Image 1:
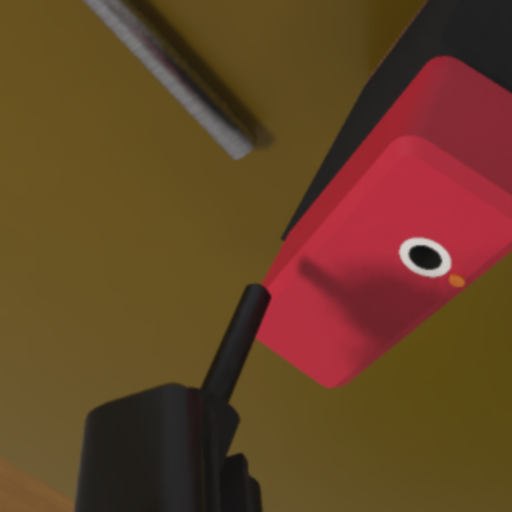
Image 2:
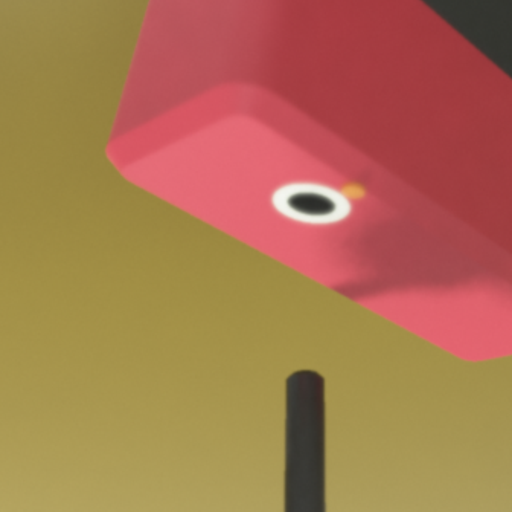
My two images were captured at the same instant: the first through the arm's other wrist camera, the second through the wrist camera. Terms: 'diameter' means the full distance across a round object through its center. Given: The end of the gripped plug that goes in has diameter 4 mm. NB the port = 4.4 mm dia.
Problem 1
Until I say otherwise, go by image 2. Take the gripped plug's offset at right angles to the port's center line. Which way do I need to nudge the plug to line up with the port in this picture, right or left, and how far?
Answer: Left, 1.7 mm

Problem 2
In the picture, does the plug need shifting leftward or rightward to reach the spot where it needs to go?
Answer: It needs shifting leftward.

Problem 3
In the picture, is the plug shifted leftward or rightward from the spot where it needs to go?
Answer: It's shifted rightward.

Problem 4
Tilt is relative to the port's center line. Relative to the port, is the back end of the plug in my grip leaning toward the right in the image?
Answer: Yes

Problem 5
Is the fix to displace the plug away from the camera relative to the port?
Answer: No

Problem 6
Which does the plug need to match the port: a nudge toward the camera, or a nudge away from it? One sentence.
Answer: It needs a nudge toward the camera.
